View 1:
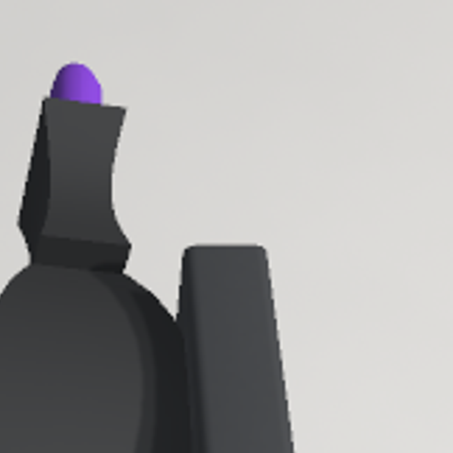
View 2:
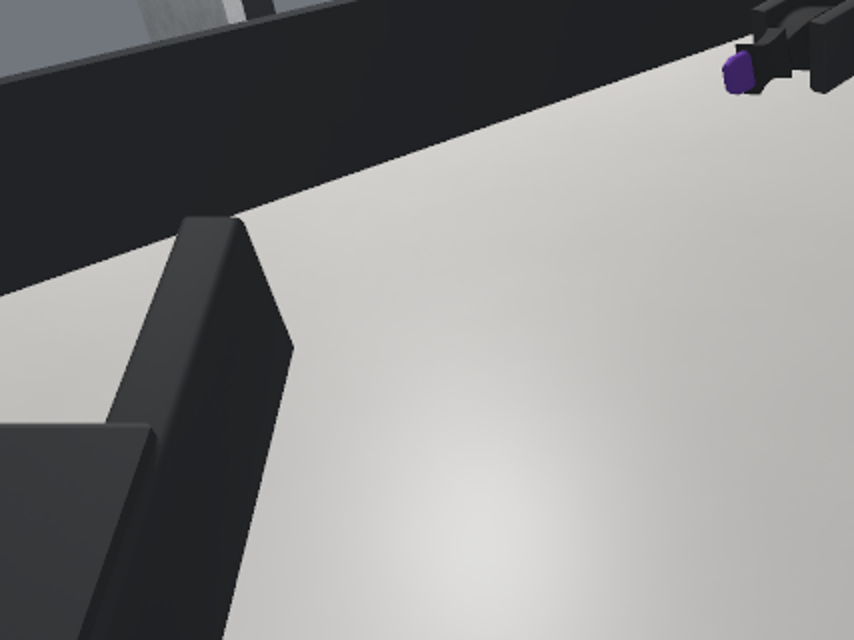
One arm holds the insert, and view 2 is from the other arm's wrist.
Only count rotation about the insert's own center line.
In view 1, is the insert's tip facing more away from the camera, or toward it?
Away
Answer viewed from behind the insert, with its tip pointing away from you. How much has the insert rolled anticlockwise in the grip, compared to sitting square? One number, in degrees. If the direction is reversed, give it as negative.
-10
